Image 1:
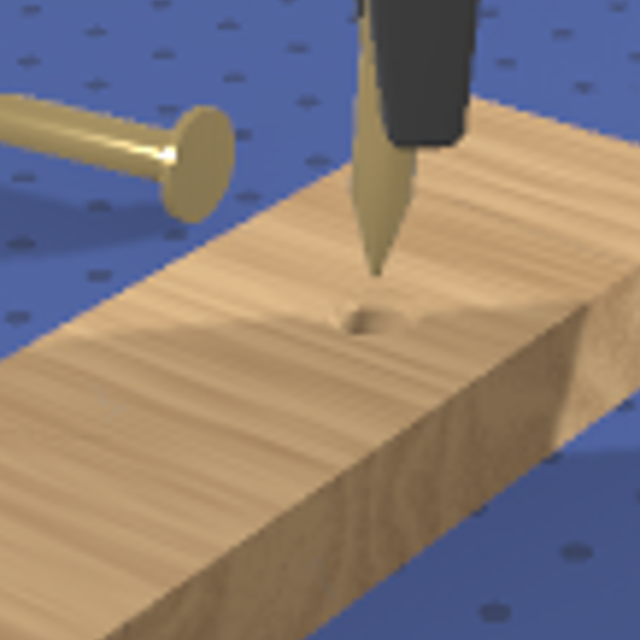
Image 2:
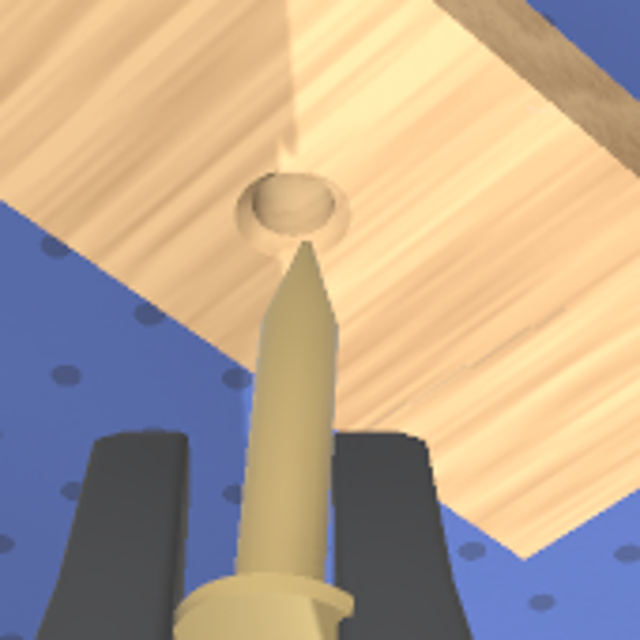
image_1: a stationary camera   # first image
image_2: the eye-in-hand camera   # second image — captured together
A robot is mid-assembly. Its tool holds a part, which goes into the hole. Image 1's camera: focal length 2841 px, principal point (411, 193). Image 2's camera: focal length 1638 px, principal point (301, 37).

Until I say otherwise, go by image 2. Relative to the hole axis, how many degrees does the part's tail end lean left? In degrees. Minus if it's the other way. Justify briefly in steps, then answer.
Tip at (306, 244)
20 mm back along its center line: (283, 530)
If it were straight, that would be at (307, 511)
The difference has a component of 23.7 px left
At about 20.06 px/mm, that's 23.7 / 20.06 = 1.2 mm
Its tail end leans asin(1.2 / 20) = 3° that way, so its tip points right
So: 3
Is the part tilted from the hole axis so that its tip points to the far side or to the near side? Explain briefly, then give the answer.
If it were straight, the part would be seen about 41° from end-on
It's seen about 46° from end-on
Its tail end leans 46 - 41 = 5° to the far side, so its tip points to the near side
So: near side
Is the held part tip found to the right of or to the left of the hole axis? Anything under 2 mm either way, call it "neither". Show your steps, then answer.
Tip at (306, 244), hole at (293, 215)
Gap along the axis ≈ 2.5 mm
Pushed straight in, it lands at (306, 217)
Its miss has a component of 12.9 px right
Scale that way ≈ 16.41 px/mm
Offset = 12.9 / 16.41 = 0.8 mm
So: neither
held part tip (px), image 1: (375, 275)
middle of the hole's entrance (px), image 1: (374, 311)
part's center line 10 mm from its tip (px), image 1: (385, 150)
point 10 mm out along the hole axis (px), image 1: (372, 184)
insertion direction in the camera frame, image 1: [0.01, 0.90, 0.44]
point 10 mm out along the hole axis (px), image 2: (292, 331)
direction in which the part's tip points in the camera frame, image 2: [0.06, -0.62, 0.78]
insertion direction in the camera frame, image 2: [0.00, -0.56, 0.83]
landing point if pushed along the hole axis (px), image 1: (375, 306)
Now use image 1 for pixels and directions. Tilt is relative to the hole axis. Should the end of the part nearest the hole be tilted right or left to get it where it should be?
right
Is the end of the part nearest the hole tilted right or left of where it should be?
left
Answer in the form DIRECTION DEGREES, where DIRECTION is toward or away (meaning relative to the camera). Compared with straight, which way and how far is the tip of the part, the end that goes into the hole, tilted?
away 3
